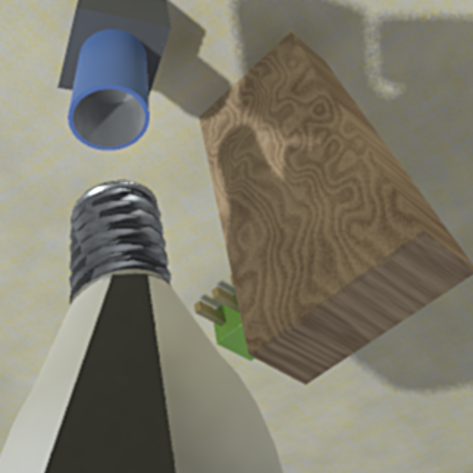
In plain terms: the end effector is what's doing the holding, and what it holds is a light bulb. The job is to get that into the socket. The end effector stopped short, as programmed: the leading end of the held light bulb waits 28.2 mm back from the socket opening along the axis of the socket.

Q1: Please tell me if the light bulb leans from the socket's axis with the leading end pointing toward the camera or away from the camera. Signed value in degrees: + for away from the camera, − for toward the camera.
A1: -2.9
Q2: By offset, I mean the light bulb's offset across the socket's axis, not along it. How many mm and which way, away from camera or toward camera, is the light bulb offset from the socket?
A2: 2.9 mm toward the camera.
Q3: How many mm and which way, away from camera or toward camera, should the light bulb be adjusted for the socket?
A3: 2.9 mm away from the camera.
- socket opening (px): (108, 118)
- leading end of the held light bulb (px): (115, 209)
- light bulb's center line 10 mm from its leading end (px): (119, 263)
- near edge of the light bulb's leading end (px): (117, 180)
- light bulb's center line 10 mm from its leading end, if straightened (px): (113, 261)
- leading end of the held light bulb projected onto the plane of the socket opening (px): (118, 109)
